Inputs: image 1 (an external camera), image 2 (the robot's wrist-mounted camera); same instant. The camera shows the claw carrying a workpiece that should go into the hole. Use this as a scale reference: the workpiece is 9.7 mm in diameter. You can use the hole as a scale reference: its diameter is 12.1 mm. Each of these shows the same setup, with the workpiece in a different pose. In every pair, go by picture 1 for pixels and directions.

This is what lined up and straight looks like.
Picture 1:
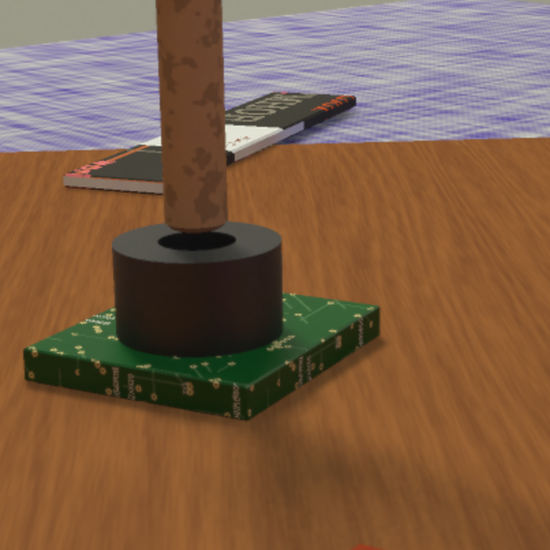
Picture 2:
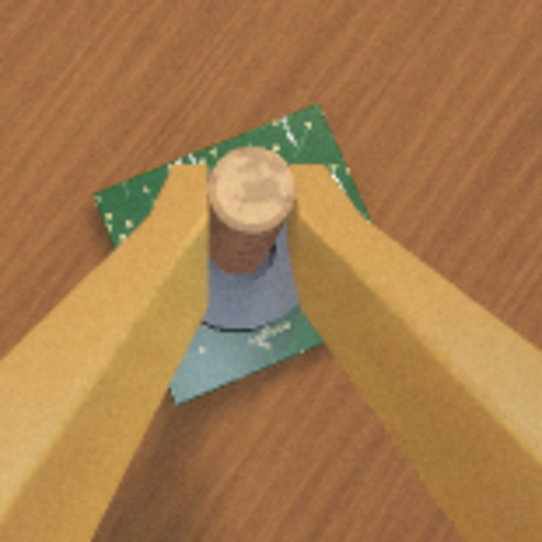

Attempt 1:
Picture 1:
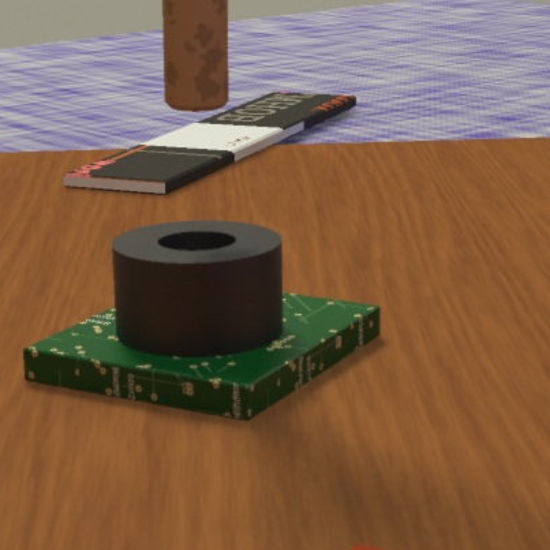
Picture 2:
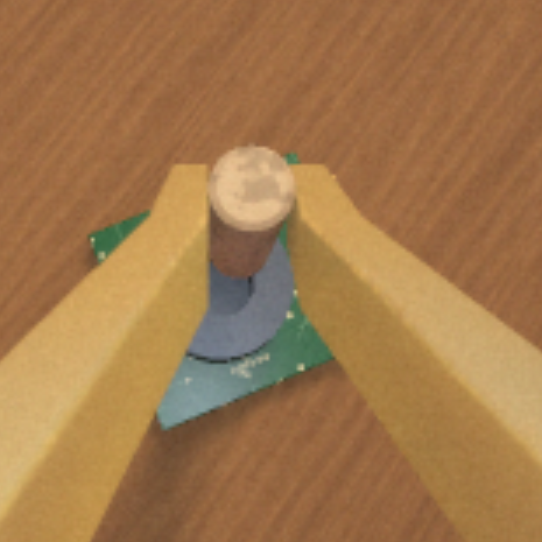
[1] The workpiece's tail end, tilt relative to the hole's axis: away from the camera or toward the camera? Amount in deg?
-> Toward, 2 deg
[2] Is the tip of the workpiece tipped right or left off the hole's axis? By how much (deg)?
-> Left, 1 deg
